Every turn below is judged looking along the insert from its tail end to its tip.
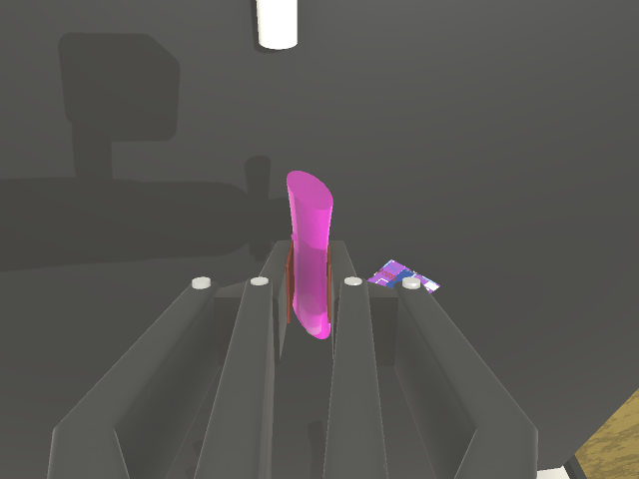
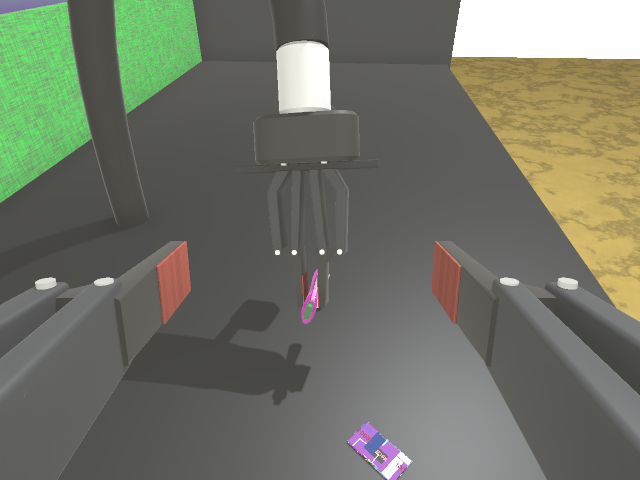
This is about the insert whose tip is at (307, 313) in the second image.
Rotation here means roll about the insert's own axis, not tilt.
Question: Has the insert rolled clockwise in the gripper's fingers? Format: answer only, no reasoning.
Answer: No
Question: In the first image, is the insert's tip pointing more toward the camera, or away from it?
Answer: Away
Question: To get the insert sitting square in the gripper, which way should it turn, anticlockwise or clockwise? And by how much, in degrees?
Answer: Clockwise, 19°
